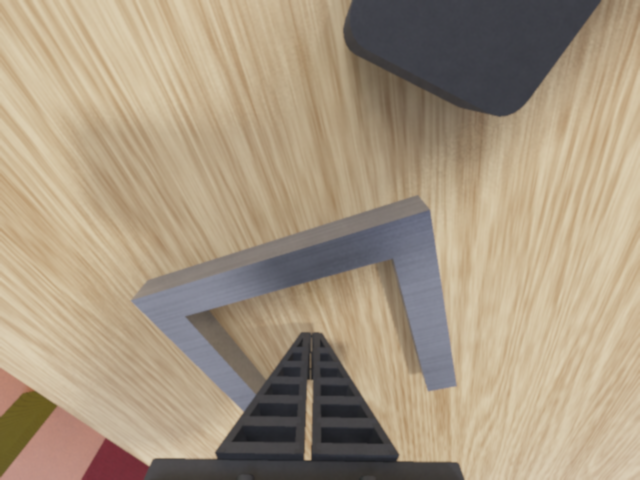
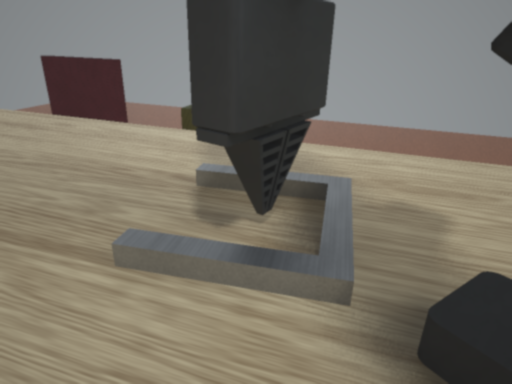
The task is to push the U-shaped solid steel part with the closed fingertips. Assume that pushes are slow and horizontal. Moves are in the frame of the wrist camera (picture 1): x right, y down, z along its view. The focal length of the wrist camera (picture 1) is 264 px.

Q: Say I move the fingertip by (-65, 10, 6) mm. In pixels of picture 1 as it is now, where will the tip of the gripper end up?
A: (182, 349)

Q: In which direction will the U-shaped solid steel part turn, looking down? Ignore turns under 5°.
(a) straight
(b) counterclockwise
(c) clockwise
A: a

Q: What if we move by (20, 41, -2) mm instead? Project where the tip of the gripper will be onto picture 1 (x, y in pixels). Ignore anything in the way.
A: (353, 424)

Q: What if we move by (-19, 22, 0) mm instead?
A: (272, 381)

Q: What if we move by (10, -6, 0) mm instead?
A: (332, 321)

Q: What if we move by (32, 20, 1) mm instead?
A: (378, 375)

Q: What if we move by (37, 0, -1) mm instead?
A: (389, 335)
